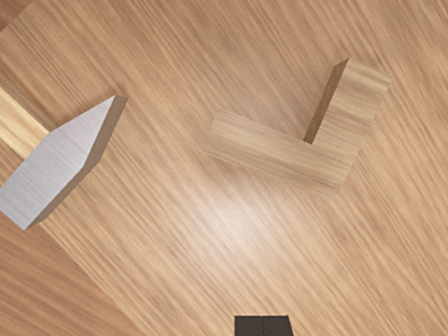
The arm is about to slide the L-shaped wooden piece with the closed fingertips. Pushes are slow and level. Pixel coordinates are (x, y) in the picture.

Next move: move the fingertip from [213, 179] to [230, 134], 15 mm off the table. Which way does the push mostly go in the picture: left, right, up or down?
up

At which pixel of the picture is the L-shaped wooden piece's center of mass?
[300, 139]

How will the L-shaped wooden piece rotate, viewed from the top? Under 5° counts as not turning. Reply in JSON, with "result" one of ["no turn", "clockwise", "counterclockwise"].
{"result": "clockwise"}
